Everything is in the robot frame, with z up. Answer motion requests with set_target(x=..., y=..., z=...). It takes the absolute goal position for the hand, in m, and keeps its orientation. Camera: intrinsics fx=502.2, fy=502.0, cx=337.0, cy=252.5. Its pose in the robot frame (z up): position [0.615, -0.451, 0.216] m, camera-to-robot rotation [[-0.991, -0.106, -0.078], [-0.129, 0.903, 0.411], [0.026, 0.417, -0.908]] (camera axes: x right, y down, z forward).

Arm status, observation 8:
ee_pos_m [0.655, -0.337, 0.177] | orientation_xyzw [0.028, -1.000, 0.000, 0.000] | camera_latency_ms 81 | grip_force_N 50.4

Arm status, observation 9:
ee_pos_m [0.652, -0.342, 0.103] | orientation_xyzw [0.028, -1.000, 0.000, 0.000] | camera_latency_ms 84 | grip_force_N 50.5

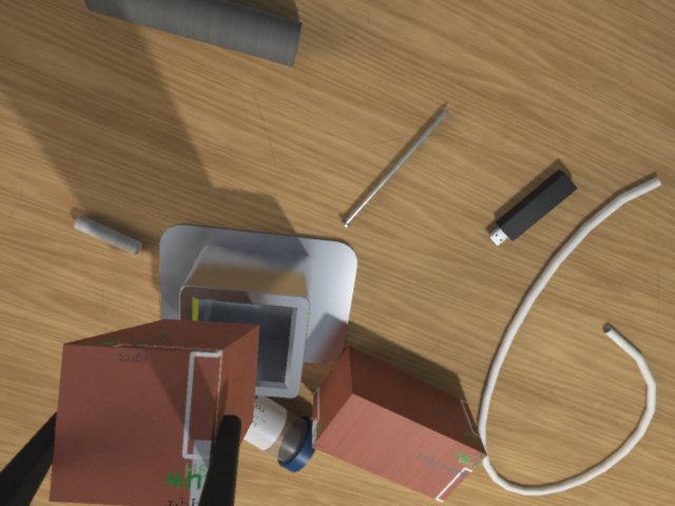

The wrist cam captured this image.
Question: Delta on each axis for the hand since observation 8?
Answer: [-0.003, -0.005, -0.074]
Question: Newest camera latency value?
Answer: 84 ms
